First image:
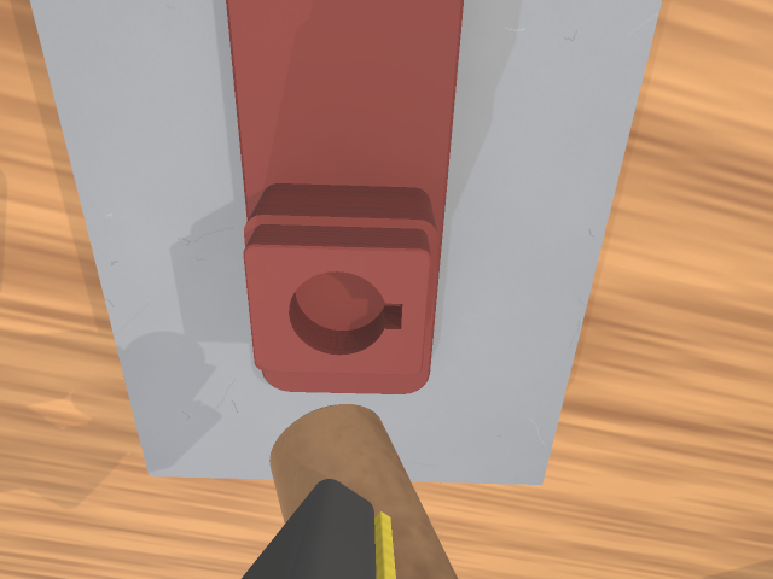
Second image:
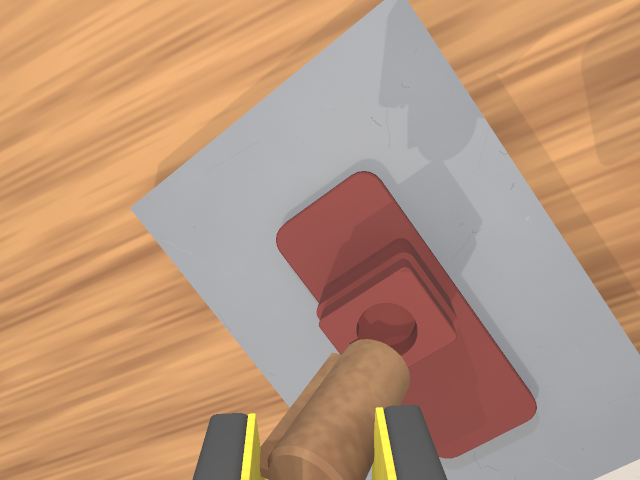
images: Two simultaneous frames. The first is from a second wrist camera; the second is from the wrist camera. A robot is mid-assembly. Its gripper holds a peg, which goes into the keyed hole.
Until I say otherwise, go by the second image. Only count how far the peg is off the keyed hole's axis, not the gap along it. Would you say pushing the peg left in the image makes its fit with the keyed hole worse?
Yes

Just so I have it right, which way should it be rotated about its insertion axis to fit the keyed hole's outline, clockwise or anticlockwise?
Anticlockwise

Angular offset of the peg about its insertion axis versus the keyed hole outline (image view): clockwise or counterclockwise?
clockwise

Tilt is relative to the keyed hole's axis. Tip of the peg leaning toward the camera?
Yes

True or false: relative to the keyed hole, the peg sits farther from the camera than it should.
False

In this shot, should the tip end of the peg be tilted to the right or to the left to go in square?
It should be tilted to the left.

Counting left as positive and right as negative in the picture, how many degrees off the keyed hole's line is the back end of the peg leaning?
20.1°
